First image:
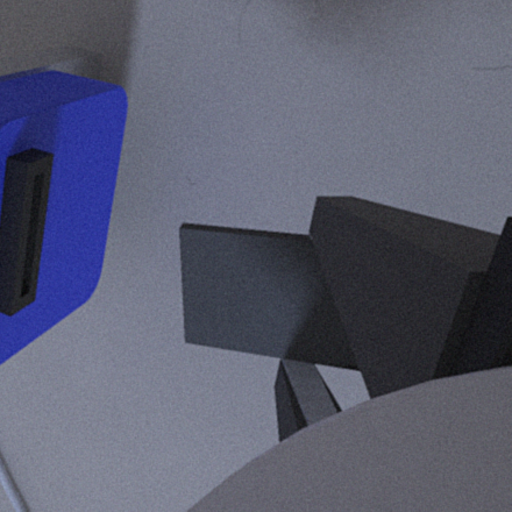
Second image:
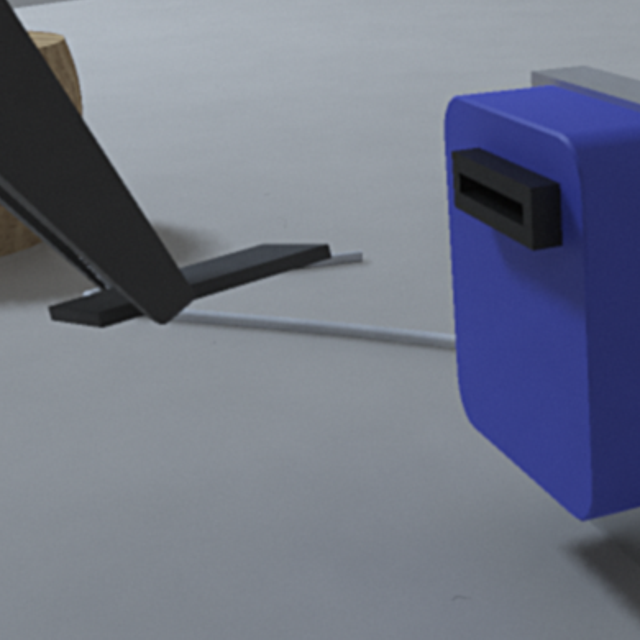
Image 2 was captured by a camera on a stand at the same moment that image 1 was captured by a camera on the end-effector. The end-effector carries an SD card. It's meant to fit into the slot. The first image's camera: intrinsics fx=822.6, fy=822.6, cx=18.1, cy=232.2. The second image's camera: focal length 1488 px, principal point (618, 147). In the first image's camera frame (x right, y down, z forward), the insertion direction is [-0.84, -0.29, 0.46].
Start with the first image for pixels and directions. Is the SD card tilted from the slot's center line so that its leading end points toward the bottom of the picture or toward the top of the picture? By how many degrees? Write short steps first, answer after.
Leading end at (183, 284)
20 mm back along its center line: (300, 300)
If it were straight, that would be at (295, 323)
The difference has a component of 23.6 px toward the top of the picture
At about 6.0 px/mm, that's 23.6 / 6.0 = 3.9 mm
Its rear end leans asin(3.9 / 20) = 11° that way, so its leading end points toward the bottom of the picture
=> down, 11°

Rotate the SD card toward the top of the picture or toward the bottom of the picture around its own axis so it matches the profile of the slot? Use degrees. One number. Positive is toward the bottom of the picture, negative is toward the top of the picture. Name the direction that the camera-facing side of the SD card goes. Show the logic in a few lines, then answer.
Across its leading end, its midline runs from (180, 225) to (186, 339)
Matched to the slot, that would run from (184, 220) to (182, 345)
So it's rolled about 11° toward the bottom of the picture
=> -11

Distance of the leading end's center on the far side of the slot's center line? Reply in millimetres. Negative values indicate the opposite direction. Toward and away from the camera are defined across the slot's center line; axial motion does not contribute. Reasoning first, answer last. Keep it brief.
The first image: leading end at (183, 284), slot at (32, 236)
The second image: leading end at (296, 250), slot at (489, 198)
Let g be the gap along the axis, d the offset away from the first image's camera, and s the offset downward in the first image
s ≈ -0.7 mm
In the first image it looks 28.2 mm out along the axis: 0.9 g + 0.45 d = 28.2
In the second image it looks 3.5 mm across the axis (down is positive): 0.77 d - 0.64 s = 3.5
Solving: g = 29.4 mm, d = 4.0 mm
=> 4.0
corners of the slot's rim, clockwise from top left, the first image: (34, 175), (44, 171), (29, 292), (20, 298)
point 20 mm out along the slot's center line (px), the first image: (126, 269)
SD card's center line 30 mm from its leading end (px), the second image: (88, 312)
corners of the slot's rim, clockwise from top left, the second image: (458, 172), (522, 203), (523, 226), (459, 192)
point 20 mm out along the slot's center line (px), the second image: (361, 216)
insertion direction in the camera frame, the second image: [0.89, -0.12, 0.44]
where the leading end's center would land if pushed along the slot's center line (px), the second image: (488, 221)
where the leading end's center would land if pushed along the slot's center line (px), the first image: (41, 235)
